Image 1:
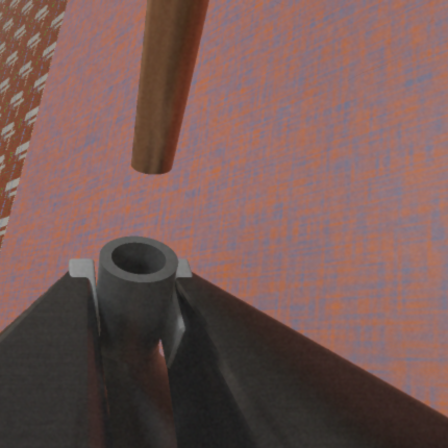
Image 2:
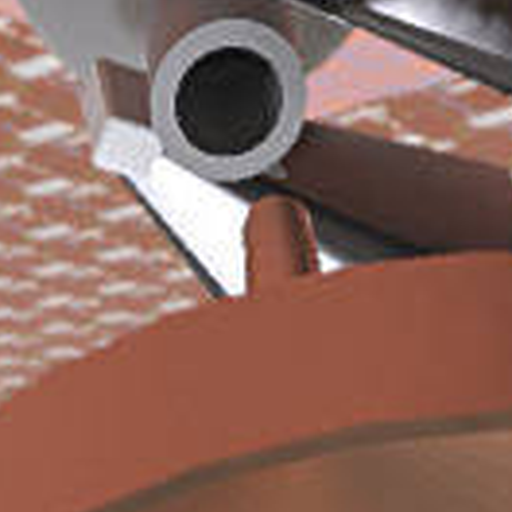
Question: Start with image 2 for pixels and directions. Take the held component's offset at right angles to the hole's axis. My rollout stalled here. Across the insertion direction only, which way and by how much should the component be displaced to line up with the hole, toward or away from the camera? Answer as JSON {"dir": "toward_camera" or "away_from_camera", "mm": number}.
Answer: {"dir": "toward_camera", "mm": 2.7}

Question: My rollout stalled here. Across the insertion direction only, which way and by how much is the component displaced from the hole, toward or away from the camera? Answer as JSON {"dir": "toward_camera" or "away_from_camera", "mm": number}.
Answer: {"dir": "away_from_camera", "mm": 2.7}

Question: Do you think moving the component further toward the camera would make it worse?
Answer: No

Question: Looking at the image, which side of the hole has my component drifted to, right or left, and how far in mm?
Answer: Right, 2.1 mm

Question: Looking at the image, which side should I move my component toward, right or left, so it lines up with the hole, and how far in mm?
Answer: Left, 2.1 mm

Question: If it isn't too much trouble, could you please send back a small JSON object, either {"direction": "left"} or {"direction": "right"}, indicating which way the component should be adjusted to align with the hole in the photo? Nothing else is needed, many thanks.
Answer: {"direction": "left"}
